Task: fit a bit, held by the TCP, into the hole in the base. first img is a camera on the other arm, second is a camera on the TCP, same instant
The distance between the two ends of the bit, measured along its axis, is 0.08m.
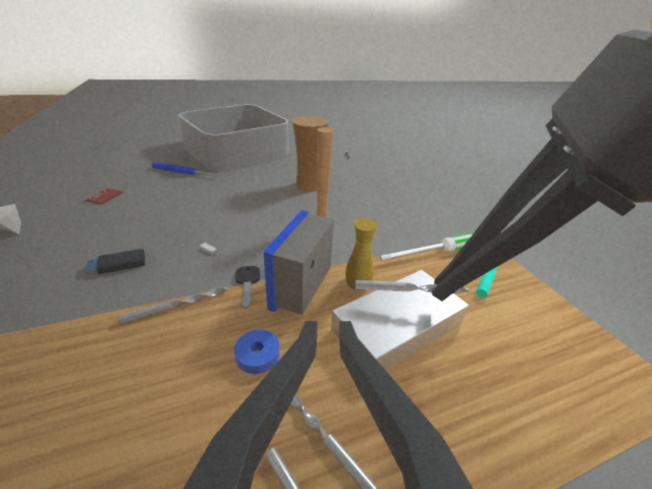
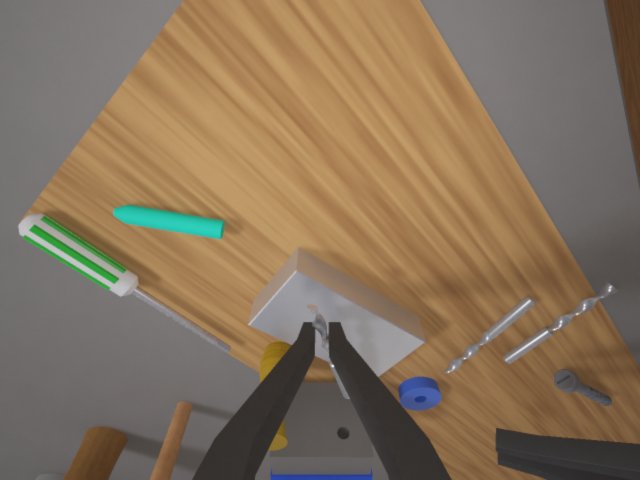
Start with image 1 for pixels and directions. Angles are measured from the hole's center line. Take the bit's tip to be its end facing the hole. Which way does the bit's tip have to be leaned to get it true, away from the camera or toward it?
Away

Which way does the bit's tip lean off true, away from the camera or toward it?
Toward

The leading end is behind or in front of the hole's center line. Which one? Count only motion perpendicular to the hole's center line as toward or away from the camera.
Behind

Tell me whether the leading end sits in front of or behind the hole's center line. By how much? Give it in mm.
Behind, 2 mm

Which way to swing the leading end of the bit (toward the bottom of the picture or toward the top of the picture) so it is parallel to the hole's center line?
Up

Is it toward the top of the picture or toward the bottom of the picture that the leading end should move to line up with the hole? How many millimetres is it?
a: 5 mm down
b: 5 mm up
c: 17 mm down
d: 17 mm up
b
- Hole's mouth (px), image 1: [312, 265]
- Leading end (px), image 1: [355, 284]
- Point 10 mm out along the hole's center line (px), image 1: [324, 268]
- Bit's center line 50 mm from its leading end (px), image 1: [425, 288]
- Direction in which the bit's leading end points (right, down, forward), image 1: [-1.00, -0.04, 0.08]
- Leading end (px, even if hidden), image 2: [348, 394]
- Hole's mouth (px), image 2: [343, 433]
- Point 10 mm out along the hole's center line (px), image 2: [344, 424]
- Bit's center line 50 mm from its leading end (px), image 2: [327, 345]
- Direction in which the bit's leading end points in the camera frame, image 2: [0.26, 0.76, 0.60]
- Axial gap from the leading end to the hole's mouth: 34 mm
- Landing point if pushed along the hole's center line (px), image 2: [346, 424]
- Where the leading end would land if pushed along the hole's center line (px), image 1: [311, 272]

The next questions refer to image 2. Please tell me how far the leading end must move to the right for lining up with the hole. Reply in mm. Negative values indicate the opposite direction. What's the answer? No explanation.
-1
